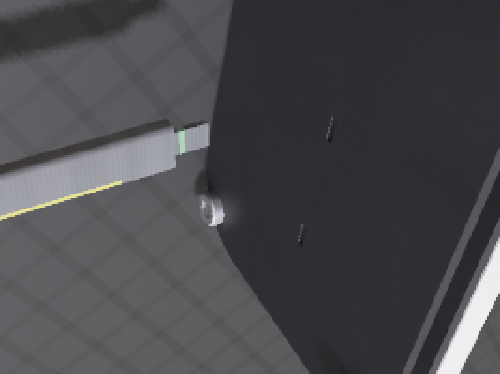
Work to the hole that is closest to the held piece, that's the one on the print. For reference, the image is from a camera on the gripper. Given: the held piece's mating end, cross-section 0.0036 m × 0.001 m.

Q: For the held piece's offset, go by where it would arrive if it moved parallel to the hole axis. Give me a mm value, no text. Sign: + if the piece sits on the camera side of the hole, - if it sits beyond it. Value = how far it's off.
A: -3.6
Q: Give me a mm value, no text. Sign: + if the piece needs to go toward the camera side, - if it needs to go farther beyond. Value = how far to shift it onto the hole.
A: 3.6
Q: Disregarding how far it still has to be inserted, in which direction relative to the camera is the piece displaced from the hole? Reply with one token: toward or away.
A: away
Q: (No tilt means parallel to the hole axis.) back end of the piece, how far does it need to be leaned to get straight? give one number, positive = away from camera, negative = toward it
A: -4°
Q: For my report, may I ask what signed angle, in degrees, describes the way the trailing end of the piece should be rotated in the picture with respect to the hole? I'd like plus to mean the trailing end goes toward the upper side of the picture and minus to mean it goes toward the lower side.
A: +4°
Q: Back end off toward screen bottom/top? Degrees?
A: Toward screen bottom, 4°
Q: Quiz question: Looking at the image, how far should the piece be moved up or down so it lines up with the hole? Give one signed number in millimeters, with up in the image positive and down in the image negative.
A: -3.3 mm
